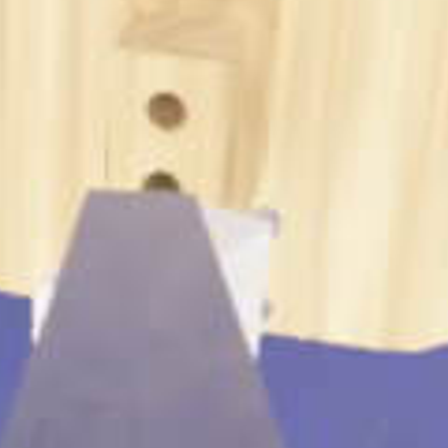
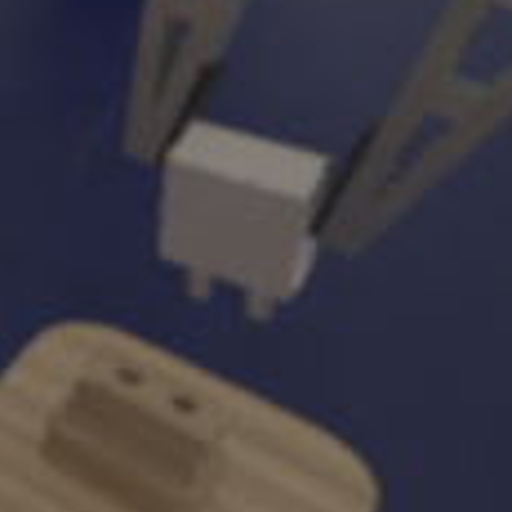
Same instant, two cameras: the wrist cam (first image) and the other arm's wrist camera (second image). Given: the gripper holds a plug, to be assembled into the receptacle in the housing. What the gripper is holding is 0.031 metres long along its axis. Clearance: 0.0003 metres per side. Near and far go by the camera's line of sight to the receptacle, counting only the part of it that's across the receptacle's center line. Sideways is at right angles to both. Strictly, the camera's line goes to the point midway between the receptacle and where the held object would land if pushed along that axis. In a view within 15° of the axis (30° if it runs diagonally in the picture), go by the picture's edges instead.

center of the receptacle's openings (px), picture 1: [163, 152]
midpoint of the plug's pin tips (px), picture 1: [260, 265]
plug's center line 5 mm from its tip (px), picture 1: [236, 284]
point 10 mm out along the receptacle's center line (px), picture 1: [140, 200]
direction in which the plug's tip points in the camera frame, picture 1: [0.47, -0.32, 0.82]
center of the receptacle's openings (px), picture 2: [155, 388]
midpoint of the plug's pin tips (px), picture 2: [228, 300]
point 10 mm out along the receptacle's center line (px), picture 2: [173, 339]
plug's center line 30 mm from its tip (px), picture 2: [246, 160]
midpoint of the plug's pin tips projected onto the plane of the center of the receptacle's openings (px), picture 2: [204, 362]
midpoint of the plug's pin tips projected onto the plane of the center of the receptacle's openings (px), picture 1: [282, 199]
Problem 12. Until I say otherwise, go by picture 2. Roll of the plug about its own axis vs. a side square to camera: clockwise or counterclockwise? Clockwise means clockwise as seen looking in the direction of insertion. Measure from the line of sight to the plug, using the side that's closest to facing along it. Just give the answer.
clockwise
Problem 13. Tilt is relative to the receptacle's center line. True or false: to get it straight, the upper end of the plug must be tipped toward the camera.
False
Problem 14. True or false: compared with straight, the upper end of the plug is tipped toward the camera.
True
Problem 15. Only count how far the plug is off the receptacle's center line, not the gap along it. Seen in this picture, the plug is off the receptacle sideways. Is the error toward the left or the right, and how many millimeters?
Toward the right, 4.7 mm
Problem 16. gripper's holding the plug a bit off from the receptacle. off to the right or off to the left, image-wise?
to the right
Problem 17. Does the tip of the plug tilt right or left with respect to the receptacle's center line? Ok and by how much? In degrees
right, 8 degrees
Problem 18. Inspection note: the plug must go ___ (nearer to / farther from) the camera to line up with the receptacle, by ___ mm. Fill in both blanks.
Nearer to, 10.9 mm
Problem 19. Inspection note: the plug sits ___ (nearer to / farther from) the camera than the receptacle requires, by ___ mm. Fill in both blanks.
Farther from, 10.9 mm
